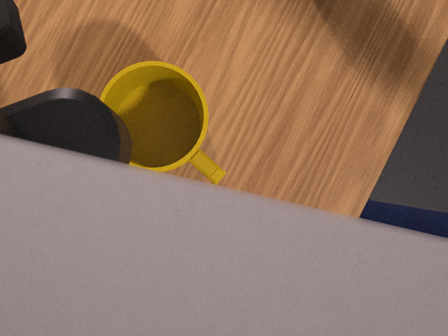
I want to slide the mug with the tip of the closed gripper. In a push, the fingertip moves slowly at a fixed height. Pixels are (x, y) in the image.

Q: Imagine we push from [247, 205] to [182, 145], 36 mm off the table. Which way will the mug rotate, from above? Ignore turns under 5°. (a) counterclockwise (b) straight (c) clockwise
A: b
